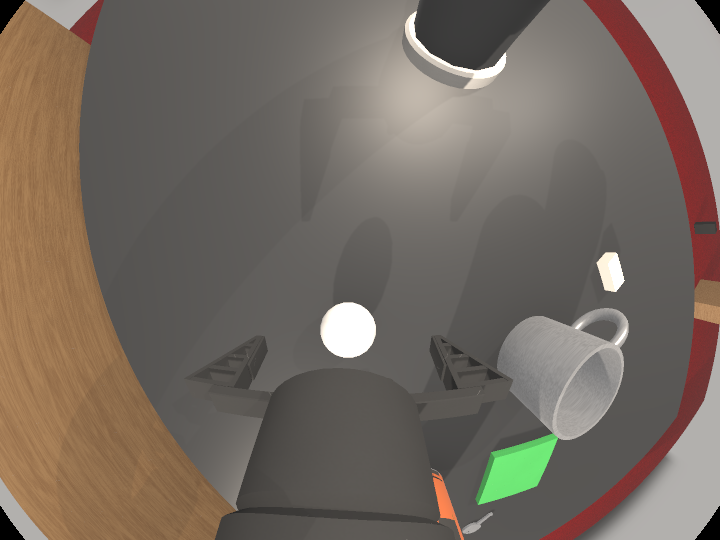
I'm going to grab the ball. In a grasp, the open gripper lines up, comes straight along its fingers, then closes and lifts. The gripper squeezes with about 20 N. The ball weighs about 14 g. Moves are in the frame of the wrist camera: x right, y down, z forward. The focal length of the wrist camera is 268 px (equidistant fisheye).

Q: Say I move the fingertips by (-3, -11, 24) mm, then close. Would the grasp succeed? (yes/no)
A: yes

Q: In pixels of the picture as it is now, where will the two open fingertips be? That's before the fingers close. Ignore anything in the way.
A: (273, 317) and (417, 316)

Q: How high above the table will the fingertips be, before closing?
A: 17 mm

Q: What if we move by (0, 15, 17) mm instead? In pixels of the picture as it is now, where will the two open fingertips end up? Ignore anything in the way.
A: (276, 359) and (422, 359)

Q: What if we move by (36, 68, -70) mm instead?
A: (317, 529) and (521, 503)

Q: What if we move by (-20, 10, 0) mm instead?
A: (237, 357) and (395, 361)

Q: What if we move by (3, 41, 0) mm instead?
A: (277, 405) and (431, 405)

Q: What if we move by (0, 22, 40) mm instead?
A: (286, 358) and (415, 358)

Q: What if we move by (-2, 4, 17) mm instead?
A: (273, 342) and (421, 341)

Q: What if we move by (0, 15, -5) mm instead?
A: (265, 370) and (430, 370)
